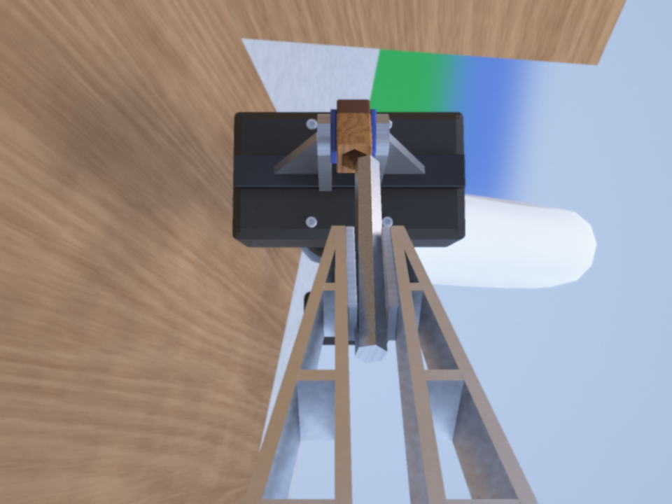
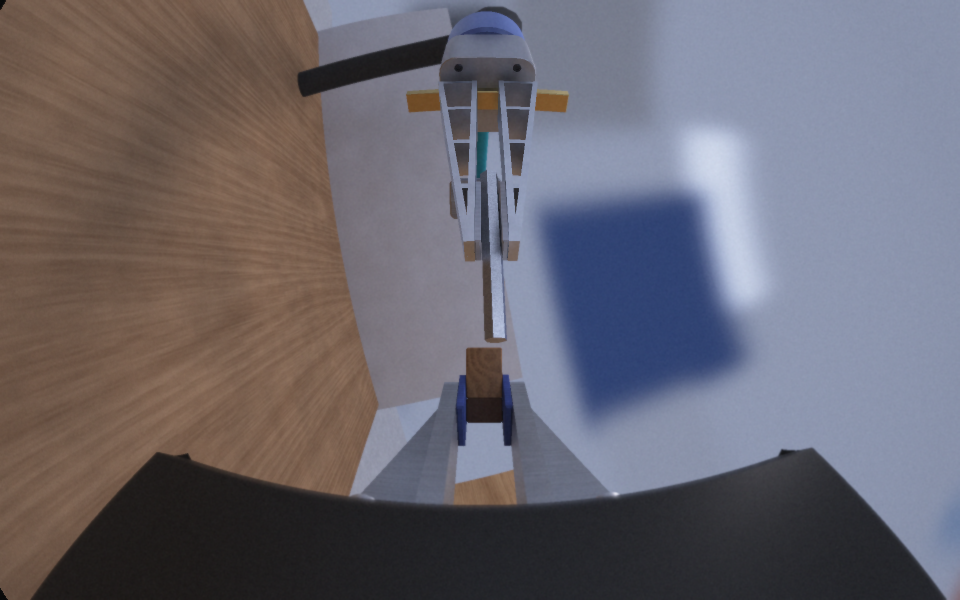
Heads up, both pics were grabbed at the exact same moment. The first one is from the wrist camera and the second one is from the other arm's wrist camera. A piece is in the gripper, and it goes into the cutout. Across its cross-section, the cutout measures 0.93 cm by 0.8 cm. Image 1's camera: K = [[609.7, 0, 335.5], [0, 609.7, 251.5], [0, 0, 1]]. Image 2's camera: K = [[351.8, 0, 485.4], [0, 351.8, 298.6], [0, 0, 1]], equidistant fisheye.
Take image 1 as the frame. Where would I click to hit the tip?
(366, 164)
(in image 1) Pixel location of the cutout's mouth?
(354, 159)
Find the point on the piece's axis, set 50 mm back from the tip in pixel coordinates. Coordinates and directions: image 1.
(369, 283)
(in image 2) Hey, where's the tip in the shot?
(495, 340)
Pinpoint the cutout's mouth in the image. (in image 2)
(484, 350)
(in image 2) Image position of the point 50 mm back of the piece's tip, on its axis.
(490, 217)
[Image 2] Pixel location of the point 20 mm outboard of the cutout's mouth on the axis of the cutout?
(483, 293)
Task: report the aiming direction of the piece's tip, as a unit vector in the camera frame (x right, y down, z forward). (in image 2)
[0.03, 0.93, -0.37]
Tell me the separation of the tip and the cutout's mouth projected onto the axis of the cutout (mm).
3.5 mm
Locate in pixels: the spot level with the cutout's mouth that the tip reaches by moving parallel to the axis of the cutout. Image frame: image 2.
(496, 350)
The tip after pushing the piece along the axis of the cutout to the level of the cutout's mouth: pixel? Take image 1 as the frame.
(366, 157)
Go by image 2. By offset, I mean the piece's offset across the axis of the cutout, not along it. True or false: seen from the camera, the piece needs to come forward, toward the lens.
True
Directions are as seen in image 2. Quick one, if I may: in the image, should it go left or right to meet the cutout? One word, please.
left
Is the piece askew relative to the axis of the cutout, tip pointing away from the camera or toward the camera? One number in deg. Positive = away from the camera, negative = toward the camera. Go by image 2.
-5
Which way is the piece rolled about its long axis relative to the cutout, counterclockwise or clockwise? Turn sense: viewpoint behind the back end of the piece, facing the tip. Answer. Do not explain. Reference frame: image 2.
Clockwise
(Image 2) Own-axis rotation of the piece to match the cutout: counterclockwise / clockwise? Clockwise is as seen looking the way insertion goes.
Counterclockwise
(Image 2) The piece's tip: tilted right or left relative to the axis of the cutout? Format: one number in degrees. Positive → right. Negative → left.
+1
